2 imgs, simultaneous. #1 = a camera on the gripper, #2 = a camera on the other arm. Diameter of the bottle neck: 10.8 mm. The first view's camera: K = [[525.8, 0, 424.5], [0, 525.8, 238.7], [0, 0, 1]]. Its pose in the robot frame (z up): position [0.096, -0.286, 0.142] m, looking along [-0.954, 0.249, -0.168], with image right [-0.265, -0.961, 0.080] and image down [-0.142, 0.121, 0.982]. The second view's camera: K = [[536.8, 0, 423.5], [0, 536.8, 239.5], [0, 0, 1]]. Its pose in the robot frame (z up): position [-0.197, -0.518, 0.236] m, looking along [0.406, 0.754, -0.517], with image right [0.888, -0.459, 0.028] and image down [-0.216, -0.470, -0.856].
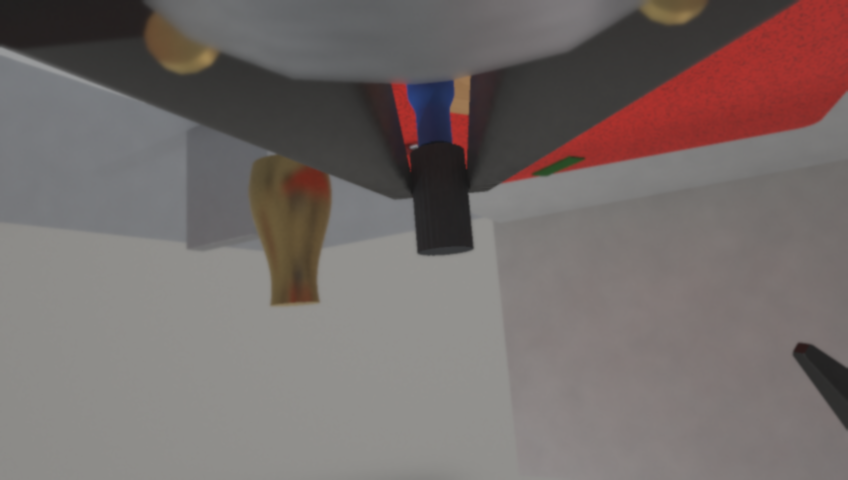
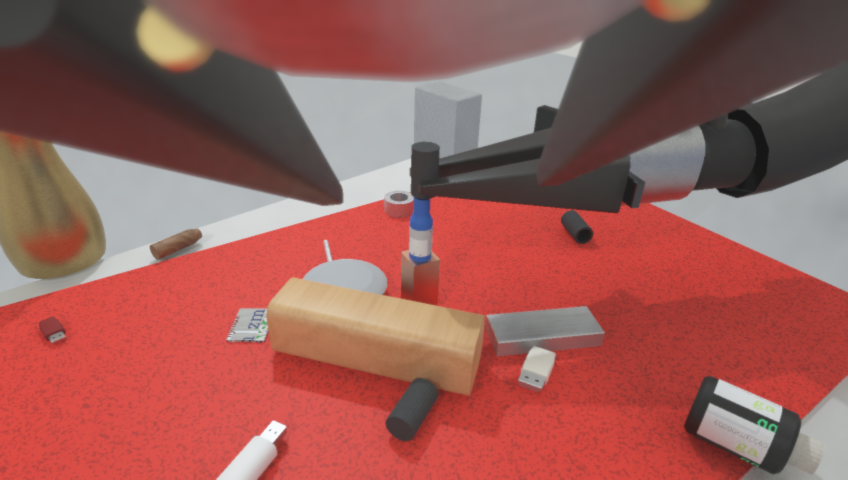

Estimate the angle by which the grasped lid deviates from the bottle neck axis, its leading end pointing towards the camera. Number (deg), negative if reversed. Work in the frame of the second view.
0
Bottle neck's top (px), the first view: (435, 147)
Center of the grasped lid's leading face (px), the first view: (436, 152)
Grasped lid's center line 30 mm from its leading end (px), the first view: (445, 249)
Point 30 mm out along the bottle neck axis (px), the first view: (443, 242)
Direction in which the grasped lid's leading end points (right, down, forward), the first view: [-0.08, -0.98, 0.17]
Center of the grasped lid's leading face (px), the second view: (424, 193)
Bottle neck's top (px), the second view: (422, 196)
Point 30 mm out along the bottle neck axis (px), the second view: (423, 151)
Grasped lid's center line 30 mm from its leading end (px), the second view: (425, 147)
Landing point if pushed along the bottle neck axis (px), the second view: (424, 196)
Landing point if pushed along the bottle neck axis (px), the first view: (436, 146)
